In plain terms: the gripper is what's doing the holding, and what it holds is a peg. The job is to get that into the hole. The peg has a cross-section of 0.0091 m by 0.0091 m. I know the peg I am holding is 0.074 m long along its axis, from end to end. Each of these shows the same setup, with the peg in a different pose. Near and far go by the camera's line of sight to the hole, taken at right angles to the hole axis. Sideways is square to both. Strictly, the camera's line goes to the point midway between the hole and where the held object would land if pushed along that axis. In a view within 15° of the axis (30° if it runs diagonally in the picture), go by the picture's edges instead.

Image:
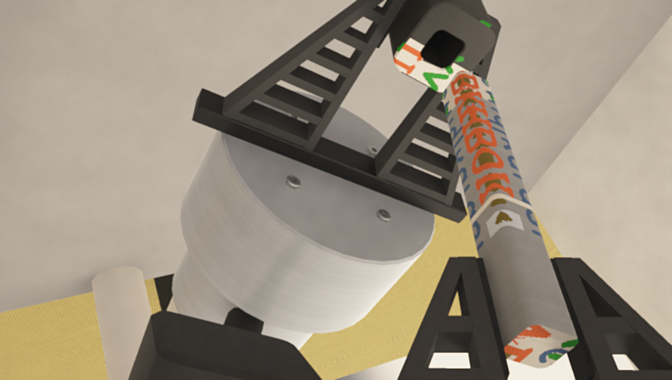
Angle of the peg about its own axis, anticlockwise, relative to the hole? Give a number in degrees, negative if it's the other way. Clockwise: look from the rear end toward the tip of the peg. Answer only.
6

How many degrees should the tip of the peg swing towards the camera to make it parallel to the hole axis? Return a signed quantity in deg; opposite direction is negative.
4

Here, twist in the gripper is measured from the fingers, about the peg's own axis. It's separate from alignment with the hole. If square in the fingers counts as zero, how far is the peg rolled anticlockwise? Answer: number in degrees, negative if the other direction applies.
-26

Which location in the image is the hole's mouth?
(442, 50)

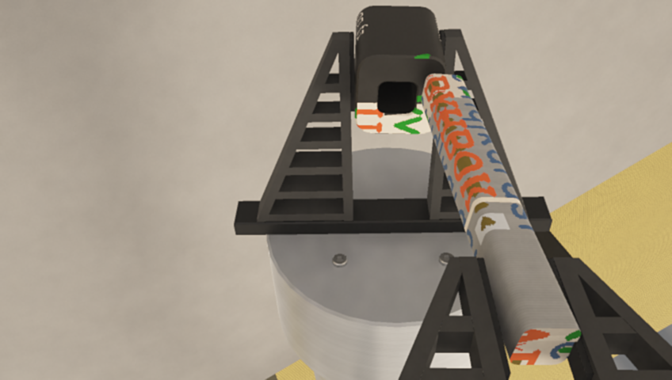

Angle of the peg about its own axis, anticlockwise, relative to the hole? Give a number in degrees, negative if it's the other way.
-5

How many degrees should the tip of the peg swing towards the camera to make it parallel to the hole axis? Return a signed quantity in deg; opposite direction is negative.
3

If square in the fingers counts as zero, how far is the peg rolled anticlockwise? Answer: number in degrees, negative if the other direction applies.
-7

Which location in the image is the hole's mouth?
(396, 99)

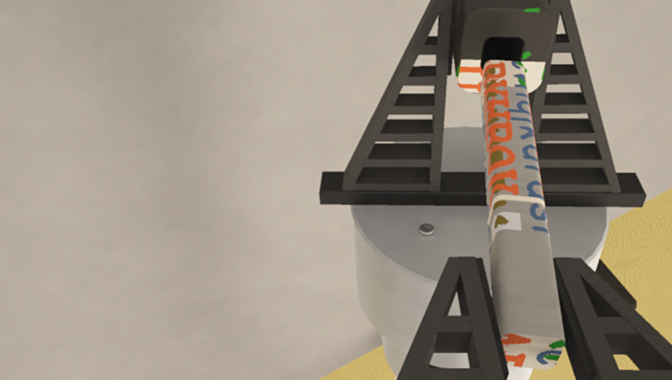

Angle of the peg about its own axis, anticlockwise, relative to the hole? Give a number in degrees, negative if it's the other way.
0

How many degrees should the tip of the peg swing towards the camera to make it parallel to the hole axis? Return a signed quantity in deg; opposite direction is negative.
-1

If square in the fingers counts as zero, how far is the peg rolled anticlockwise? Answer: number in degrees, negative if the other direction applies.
0

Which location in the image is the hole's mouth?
(501, 55)

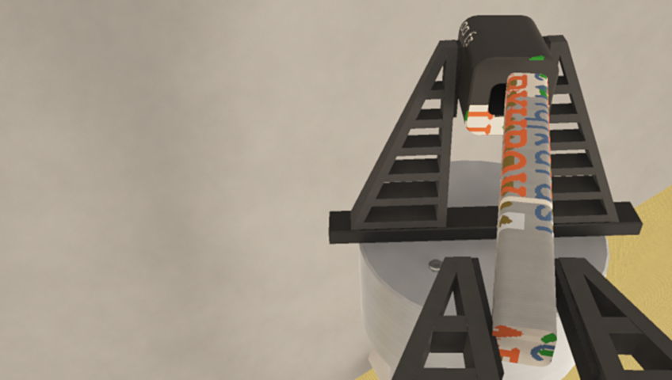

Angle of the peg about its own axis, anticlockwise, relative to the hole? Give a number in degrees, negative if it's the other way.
4

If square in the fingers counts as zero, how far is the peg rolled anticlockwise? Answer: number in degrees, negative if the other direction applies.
4

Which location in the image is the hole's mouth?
(508, 100)

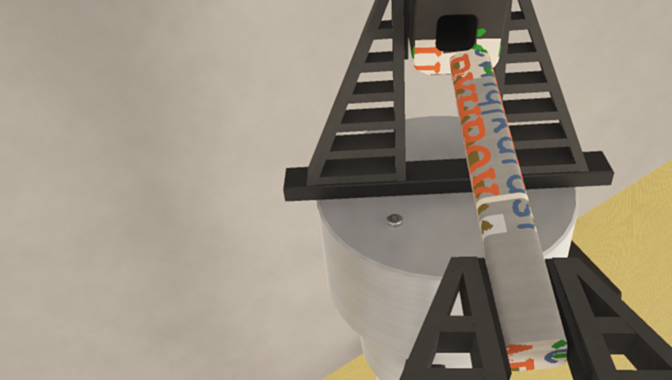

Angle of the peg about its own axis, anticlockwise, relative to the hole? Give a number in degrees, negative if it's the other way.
12

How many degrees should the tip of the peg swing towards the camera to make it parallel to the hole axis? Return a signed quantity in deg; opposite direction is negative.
-5

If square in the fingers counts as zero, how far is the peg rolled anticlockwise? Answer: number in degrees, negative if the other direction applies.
14

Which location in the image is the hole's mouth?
(456, 34)
